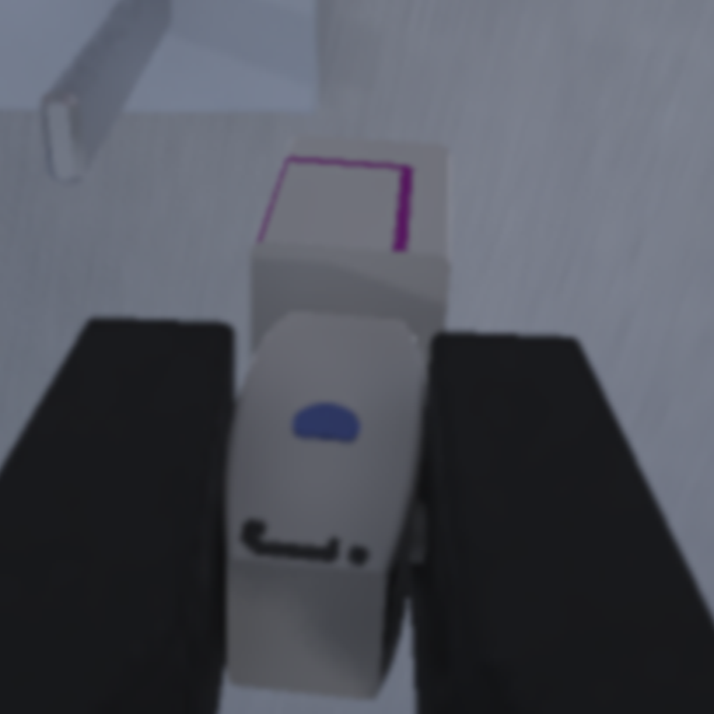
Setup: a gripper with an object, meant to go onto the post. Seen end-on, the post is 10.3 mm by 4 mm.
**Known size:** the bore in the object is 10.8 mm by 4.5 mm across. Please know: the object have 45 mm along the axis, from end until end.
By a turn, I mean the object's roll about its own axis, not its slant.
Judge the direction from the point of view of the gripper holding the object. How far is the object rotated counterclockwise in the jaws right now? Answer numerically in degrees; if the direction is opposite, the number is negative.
0.0
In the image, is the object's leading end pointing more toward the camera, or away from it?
away
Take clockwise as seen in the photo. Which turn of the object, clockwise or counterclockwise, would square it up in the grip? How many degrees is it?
0.0°
